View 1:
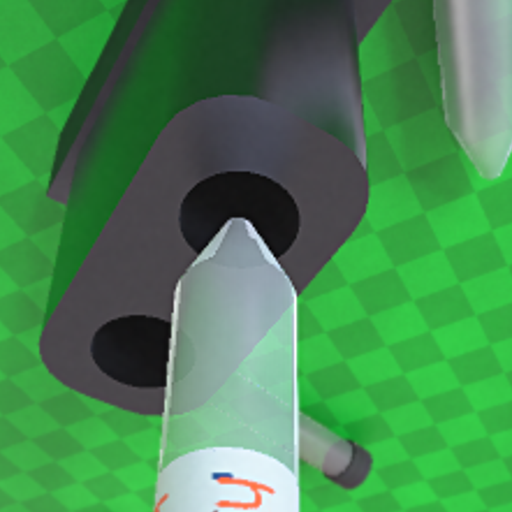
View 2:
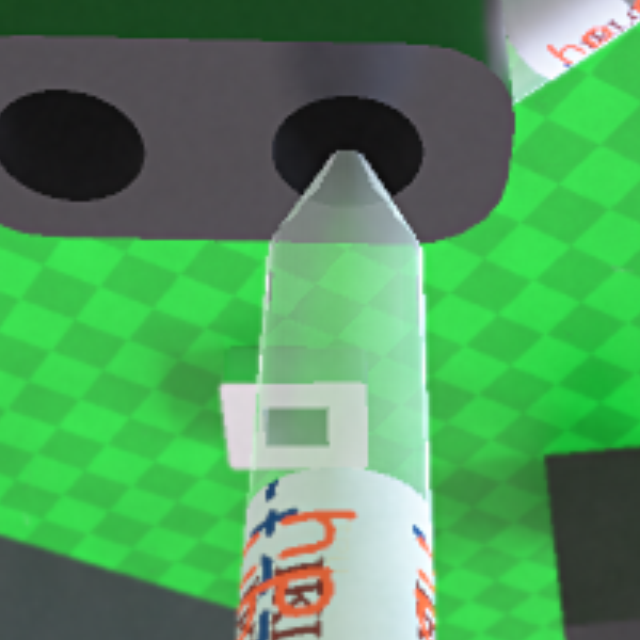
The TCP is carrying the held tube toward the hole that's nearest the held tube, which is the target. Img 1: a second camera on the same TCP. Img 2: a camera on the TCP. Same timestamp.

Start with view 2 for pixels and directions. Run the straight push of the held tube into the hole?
Yes. It's lined up and straight, so guide it straight in.
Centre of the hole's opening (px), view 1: x=239, y=222
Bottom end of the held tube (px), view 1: x=238, y=229
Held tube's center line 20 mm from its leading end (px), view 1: x=234, y=326
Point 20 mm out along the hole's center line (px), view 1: x=235, y=318
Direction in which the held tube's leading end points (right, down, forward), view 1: [0.01, -0.81, 0.59]
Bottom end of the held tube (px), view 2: x=347, y=162
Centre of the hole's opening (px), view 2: x=347, y=153
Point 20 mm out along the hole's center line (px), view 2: x=344, y=281
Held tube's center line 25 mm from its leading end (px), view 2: x=343, y=330
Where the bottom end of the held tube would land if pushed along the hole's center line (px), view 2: x=347, y=153
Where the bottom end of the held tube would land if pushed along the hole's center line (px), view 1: x=238, y=221
